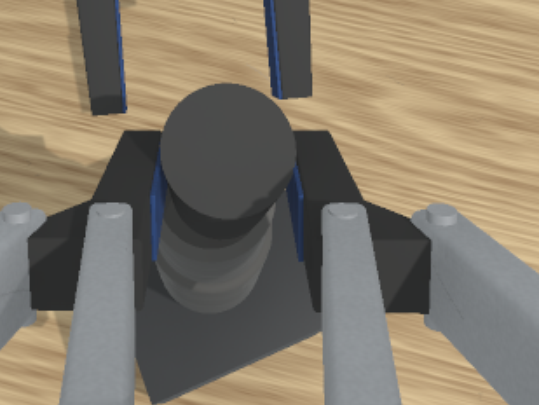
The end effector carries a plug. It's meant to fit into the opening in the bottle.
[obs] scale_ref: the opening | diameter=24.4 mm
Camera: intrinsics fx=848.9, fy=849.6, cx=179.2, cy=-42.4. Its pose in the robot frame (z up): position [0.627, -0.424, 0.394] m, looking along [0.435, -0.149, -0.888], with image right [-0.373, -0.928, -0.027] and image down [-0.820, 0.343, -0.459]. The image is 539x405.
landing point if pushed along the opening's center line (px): (220, 192)

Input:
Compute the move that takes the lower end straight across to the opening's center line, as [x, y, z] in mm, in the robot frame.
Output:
[0.5, 2.2, 0.0]

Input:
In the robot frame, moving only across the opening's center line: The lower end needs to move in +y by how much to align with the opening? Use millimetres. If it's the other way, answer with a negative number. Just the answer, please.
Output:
2.2

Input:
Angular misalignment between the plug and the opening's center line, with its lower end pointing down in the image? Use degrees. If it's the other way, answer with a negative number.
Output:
-1.6

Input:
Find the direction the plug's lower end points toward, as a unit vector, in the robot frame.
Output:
[0.03, 0.01, -1.00]
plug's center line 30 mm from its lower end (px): (226, 158)
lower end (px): (220, 187)

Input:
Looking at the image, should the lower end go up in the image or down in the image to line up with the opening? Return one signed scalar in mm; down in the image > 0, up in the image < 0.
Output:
0.3

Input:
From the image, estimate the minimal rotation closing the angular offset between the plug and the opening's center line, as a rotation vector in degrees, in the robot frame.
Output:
[0, 2, 0]
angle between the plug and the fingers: 35.3°
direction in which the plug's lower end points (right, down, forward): [0.01, 0.43, 0.90]
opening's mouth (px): (210, 193)

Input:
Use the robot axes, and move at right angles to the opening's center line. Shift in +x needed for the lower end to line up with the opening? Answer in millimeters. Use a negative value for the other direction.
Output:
0.5

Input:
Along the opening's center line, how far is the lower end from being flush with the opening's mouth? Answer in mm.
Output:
Hard to tell when looking along the axis: probably 0 to 19 mm. A side view would settle it.
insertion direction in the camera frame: [0.03, 0.46, 0.89]
